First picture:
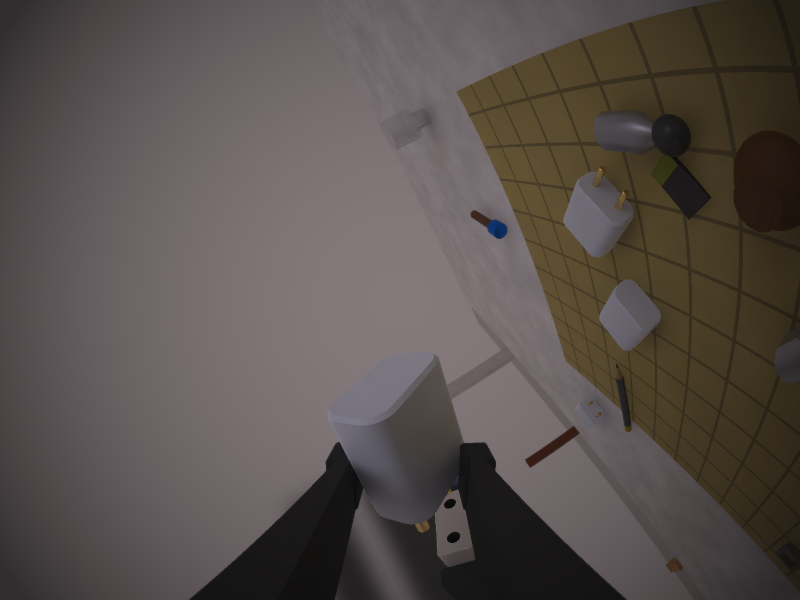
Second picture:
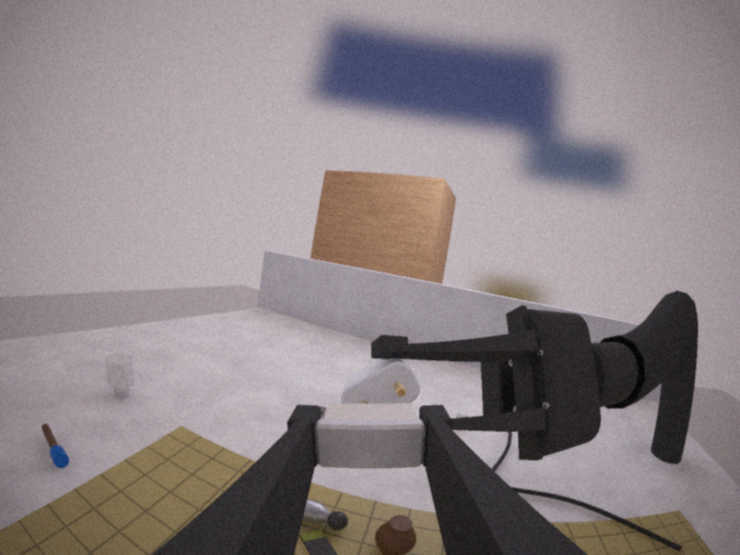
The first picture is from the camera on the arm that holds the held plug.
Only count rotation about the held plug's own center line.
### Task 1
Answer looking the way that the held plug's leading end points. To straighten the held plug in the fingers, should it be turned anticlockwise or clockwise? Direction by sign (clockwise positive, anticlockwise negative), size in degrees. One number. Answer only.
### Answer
-30

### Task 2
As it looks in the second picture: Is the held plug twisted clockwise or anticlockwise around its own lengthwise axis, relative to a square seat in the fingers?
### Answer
anticlockwise

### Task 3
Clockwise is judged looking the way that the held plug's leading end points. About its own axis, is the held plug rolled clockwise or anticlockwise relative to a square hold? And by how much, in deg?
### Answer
clockwise, 30°
